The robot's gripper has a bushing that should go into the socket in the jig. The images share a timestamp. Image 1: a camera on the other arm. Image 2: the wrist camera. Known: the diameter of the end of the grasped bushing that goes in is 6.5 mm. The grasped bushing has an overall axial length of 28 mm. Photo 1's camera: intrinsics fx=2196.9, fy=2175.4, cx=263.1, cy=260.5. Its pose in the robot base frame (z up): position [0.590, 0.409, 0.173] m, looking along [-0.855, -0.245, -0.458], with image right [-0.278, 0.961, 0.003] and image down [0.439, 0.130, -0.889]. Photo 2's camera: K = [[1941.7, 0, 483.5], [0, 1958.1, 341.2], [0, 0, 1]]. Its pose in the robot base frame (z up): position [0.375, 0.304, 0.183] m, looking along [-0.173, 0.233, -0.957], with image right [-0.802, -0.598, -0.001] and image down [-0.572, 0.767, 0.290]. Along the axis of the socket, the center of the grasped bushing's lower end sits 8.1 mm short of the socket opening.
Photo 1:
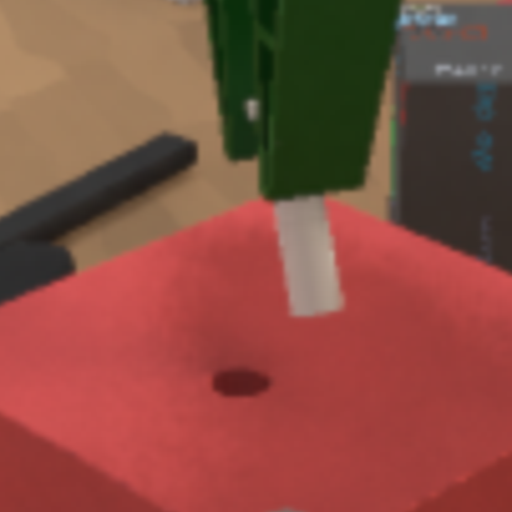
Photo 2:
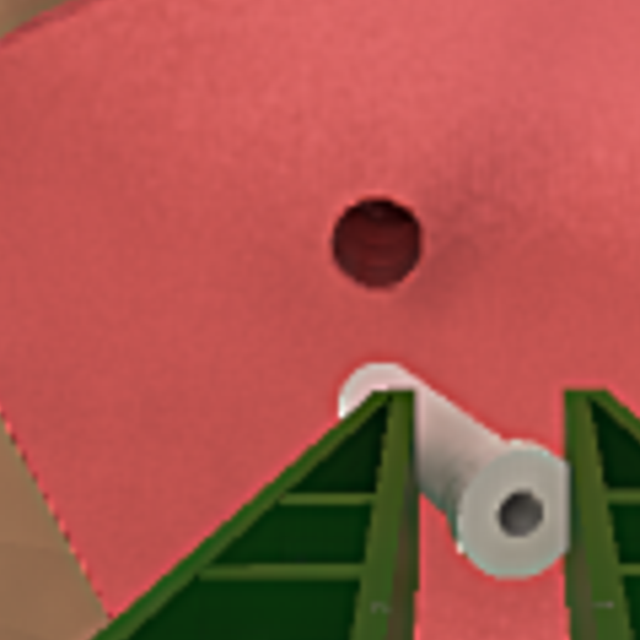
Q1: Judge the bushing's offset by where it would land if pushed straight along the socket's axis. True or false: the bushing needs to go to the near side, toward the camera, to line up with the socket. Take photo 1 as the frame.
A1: True
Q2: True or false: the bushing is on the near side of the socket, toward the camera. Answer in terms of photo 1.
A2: False
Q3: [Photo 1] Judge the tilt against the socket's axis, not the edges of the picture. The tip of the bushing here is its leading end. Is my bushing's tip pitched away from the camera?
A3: No.
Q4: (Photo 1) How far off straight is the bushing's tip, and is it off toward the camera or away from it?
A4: 20°, toward the camera
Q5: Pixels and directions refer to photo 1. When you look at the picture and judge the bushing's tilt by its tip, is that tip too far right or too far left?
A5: The tip is too far right.
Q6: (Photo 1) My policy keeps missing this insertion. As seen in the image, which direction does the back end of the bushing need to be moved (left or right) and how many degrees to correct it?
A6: Right, 10 degrees
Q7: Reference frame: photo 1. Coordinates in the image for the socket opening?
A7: (239, 381)
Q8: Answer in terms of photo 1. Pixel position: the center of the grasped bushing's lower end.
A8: (317, 310)
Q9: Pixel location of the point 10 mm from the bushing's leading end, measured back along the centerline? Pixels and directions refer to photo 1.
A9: (304, 234)
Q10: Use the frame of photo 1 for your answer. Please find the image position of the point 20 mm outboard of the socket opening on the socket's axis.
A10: (239, 241)
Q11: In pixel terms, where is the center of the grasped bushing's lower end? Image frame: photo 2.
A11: (378, 403)
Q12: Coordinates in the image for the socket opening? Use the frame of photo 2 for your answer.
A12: (377, 244)
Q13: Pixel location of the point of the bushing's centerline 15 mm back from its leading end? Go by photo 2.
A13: (448, 458)
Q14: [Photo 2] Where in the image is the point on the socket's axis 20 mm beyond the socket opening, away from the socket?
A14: (362, 313)
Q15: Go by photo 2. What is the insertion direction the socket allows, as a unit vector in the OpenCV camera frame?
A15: [0.00, -0.29, 0.96]
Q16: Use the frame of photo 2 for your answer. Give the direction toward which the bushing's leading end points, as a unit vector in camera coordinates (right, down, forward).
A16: [-0.38, -0.23, 0.90]
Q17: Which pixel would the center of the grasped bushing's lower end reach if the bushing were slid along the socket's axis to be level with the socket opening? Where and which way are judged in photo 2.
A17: (383, 371)
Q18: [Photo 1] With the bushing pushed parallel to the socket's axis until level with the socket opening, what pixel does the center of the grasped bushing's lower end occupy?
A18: (316, 365)
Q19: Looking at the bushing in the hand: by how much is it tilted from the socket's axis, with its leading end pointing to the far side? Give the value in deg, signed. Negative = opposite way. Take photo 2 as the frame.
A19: 7
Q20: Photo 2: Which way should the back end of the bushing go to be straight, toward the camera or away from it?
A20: Away from the camera, by 7°.
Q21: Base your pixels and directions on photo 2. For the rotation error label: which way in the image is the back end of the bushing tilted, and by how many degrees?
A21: Right, 22°
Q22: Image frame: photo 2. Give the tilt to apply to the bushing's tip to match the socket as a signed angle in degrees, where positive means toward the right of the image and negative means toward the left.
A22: +22°
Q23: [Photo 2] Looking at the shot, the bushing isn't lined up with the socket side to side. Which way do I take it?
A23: Left
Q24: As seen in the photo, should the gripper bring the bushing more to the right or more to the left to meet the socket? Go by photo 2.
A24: It should bring it more to the left.
